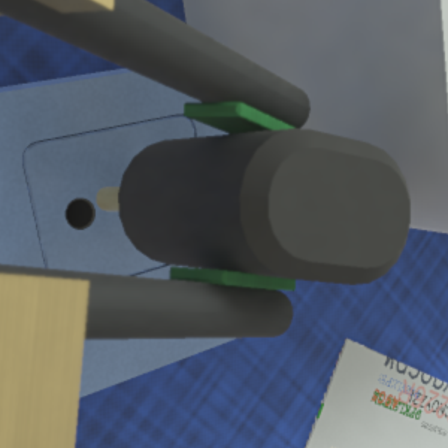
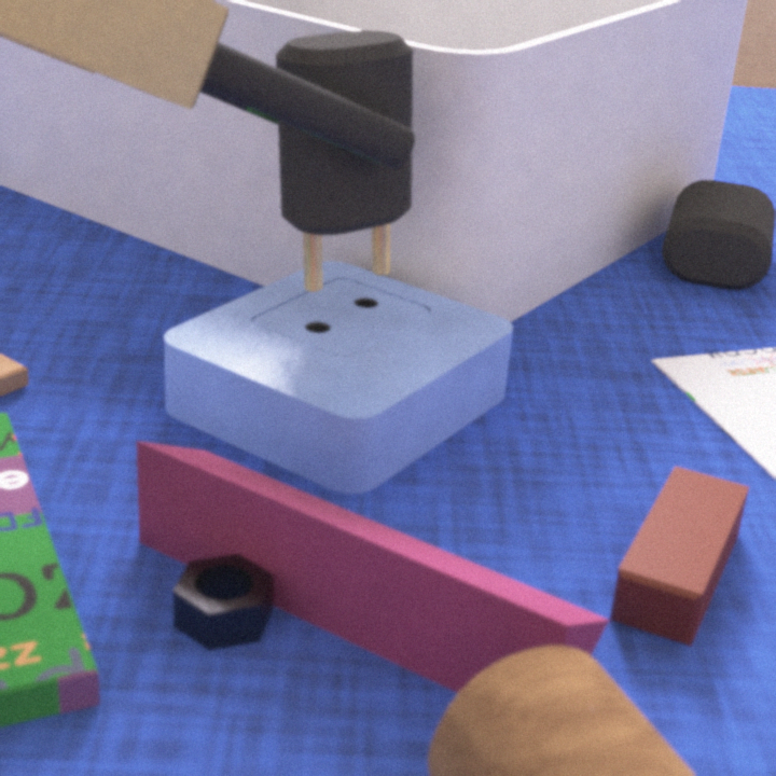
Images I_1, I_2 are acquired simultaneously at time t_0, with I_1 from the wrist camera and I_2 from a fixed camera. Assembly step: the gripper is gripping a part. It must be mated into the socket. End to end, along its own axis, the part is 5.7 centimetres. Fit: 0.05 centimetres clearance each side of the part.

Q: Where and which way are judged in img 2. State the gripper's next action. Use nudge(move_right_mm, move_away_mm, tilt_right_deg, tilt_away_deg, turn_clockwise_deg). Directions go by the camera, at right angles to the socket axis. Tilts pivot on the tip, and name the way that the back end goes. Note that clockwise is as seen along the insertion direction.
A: nudge(-0.9, -0.9, 4, -3, -20)
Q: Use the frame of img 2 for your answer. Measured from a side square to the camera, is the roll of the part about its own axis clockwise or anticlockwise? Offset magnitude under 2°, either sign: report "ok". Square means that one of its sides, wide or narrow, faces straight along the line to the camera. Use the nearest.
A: Anticlockwise
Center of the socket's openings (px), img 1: [125, 202]
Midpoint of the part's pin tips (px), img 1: [152, 205]
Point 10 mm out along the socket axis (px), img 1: [150, 207]
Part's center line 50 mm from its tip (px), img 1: [314, 208]
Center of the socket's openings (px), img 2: [342, 314]
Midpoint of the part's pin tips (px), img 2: [347, 281]
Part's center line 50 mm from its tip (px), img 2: [345, 70]
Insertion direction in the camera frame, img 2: [-0.06, 0.88, 0.47]
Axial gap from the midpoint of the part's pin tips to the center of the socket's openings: 8 mm
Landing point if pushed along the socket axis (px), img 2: [346, 313]
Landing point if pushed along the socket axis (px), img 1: [131, 201]
